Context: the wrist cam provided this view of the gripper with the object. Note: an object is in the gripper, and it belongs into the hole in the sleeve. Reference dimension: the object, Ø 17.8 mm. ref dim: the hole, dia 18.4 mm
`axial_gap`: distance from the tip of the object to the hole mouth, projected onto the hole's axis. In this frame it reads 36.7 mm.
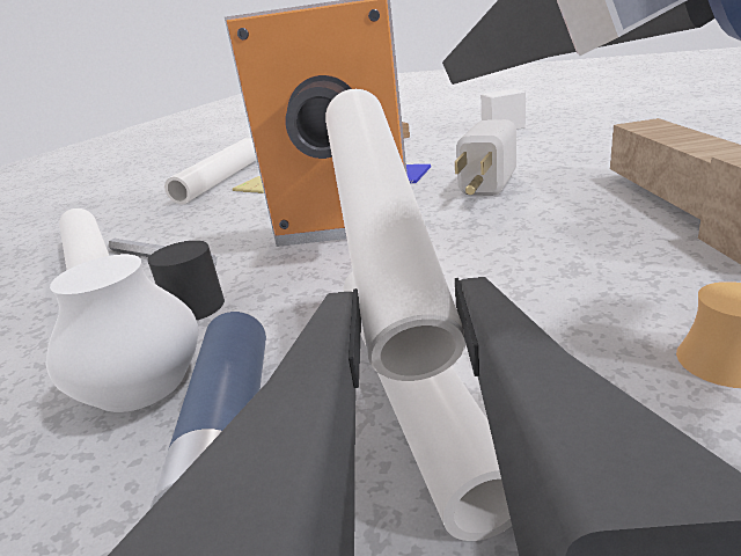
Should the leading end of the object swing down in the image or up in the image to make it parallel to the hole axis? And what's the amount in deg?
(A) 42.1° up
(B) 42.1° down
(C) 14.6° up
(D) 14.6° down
D
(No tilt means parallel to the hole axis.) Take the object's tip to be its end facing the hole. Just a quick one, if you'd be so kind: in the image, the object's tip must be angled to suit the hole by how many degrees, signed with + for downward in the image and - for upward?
+14.6°
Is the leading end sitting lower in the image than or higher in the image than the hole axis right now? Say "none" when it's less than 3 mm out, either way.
higher
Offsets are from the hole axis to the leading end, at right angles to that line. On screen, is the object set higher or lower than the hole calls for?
higher
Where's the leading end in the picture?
(354, 117)
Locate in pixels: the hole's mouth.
(320, 123)
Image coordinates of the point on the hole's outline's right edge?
(344, 123)
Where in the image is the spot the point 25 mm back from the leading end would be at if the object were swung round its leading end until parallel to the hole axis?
(351, 134)
